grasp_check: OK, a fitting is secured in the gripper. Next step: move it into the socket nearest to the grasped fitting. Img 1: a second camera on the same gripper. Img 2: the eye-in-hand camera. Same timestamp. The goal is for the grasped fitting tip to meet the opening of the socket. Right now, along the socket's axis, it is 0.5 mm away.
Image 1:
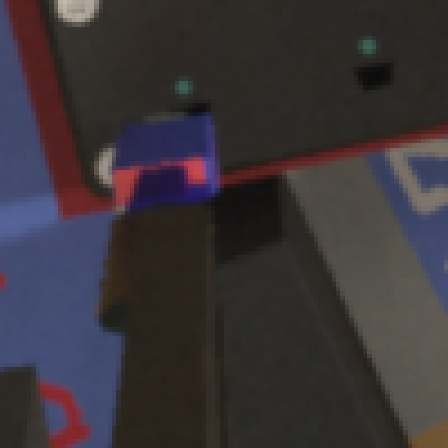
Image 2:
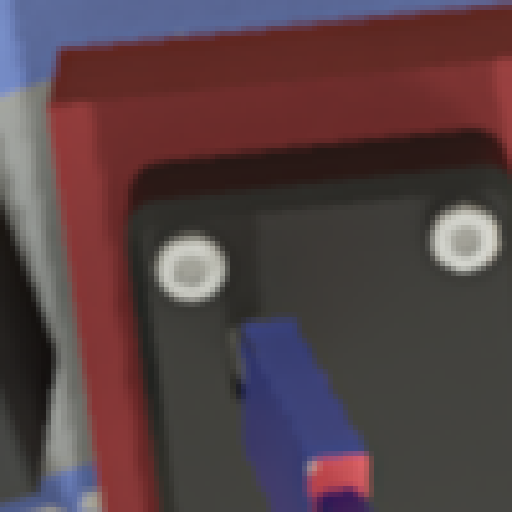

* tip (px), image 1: [166, 124]
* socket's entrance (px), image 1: [190, 118]
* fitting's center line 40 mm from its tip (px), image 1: [163, 191]
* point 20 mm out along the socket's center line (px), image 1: [191, 177]
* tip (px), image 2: [247, 344]
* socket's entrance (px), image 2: [251, 377]
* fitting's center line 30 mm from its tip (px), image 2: [323, 493]
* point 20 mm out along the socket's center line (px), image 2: [255, 472]
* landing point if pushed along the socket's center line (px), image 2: [247, 342]
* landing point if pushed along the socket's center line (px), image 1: [167, 123]
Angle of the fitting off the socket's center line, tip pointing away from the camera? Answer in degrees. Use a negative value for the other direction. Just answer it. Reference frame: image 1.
11
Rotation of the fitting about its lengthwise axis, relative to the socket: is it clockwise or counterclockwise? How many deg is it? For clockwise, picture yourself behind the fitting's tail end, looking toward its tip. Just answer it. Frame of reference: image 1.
clockwise, 4 degrees
